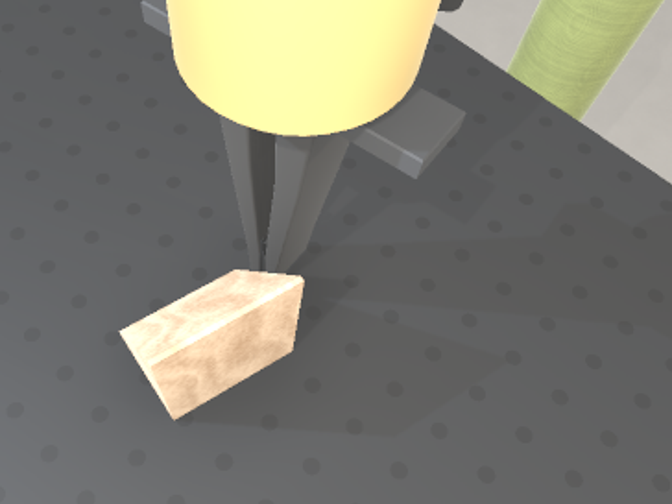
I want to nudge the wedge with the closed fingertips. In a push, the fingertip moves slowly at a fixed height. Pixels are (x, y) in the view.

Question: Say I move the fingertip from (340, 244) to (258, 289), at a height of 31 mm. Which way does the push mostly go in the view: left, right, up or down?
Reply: left

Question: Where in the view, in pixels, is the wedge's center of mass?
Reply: (211, 334)

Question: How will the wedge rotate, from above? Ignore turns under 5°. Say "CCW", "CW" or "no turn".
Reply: no turn
